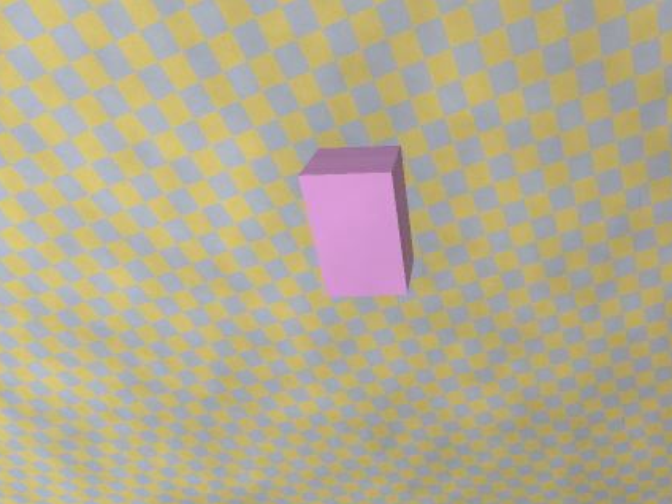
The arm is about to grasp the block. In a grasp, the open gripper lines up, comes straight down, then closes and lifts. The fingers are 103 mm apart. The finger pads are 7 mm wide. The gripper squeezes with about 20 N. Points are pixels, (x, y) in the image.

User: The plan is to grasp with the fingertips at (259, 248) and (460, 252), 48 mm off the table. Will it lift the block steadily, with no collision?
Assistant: No
